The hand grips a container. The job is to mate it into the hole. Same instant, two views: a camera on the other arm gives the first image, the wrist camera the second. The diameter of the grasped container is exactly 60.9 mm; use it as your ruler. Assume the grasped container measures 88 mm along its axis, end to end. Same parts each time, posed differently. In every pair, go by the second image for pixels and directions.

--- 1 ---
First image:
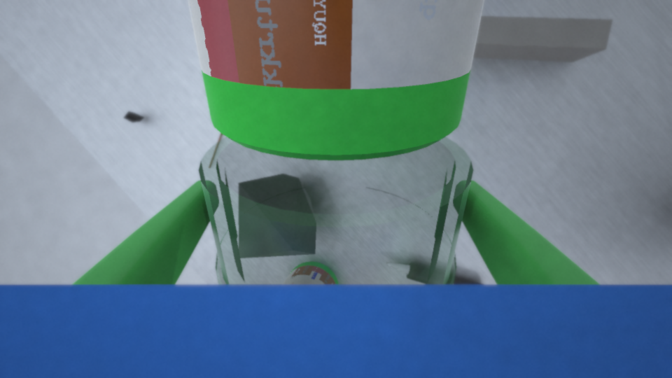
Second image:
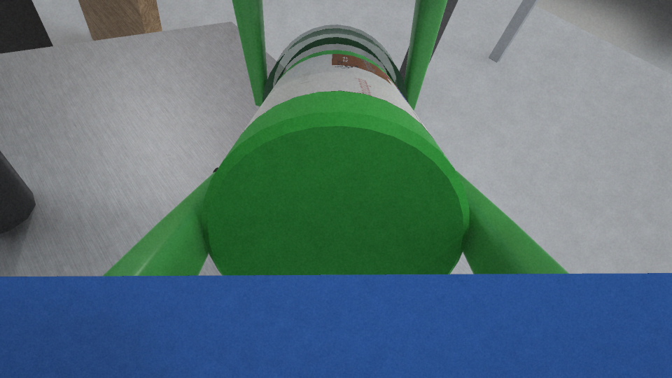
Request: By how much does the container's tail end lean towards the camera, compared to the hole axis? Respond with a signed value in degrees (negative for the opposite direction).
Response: 0

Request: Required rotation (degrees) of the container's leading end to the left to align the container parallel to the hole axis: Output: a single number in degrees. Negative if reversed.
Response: 0

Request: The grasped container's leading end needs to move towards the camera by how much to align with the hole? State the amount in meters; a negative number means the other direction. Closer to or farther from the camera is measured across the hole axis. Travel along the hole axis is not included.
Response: 0.000
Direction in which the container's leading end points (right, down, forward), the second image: [0.00, -0.51, 0.86]

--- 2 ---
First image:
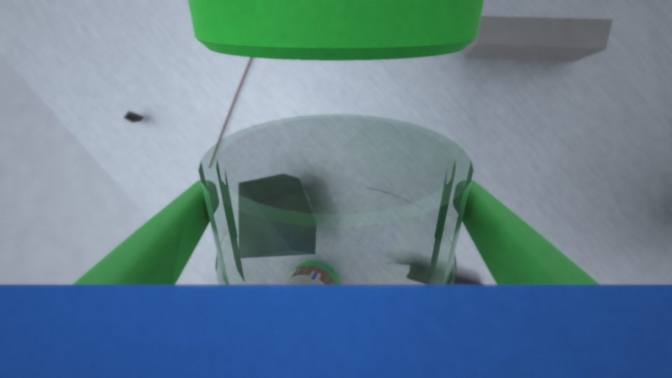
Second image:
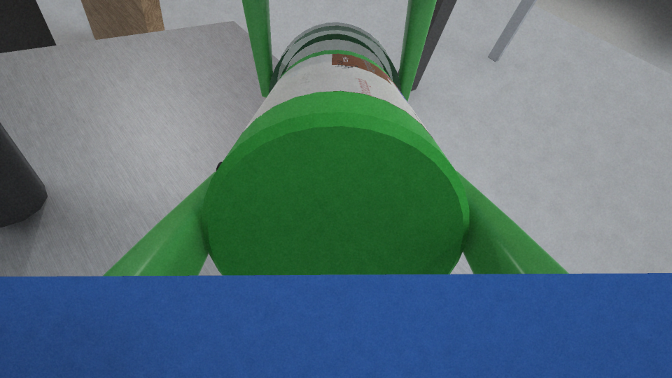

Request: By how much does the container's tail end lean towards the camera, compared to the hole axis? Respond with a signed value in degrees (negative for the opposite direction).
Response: 0

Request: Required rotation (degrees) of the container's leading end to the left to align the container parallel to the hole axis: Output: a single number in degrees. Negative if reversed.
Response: 0

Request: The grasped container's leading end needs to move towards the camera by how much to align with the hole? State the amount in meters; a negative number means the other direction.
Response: 0.000
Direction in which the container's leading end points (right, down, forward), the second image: [0.00, -0.51, 0.86]

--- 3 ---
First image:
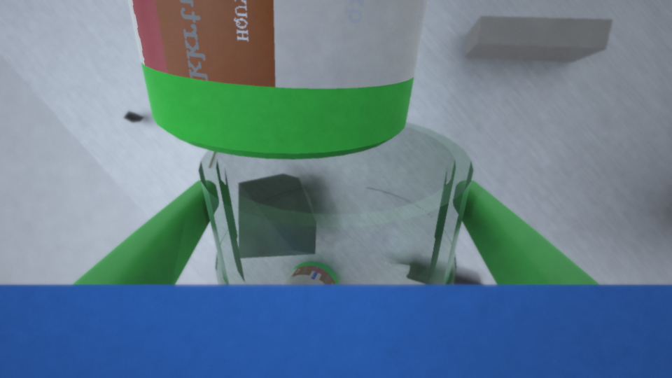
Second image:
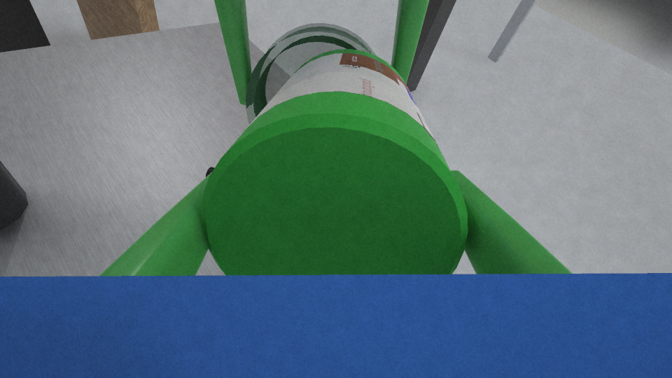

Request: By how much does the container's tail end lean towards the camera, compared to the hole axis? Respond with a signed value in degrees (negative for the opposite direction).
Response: 0

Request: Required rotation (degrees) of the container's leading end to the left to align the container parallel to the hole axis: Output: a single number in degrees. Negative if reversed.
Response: 4

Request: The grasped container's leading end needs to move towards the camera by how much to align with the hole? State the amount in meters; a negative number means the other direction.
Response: 0.000
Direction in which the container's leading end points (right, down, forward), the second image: [0.06, -0.51, 0.86]

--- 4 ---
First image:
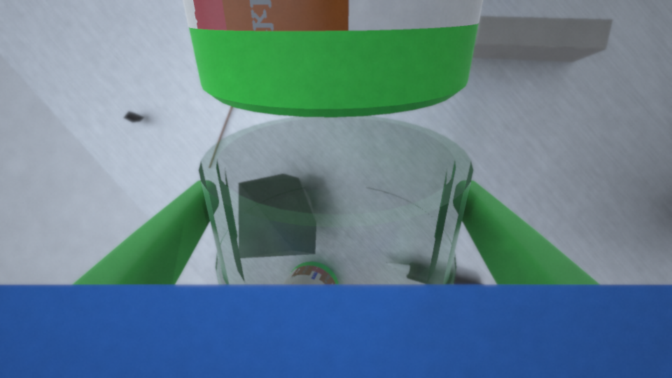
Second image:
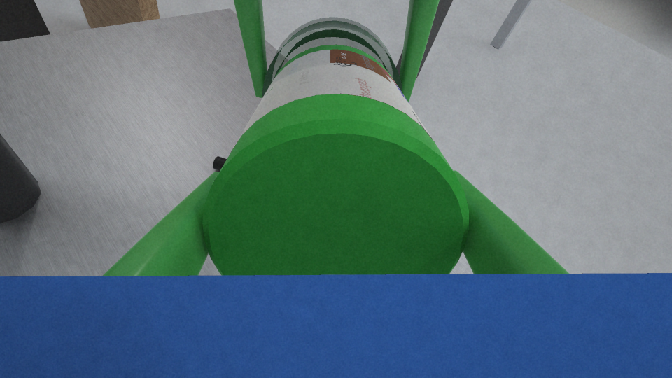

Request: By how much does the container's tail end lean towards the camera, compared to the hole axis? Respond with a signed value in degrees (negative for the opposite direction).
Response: 0

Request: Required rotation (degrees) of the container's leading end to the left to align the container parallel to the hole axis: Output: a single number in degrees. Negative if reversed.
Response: -1

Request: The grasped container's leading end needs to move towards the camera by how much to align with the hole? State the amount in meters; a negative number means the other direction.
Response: -0.001
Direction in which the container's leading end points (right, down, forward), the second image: [-0.02, -0.54, 0.84]
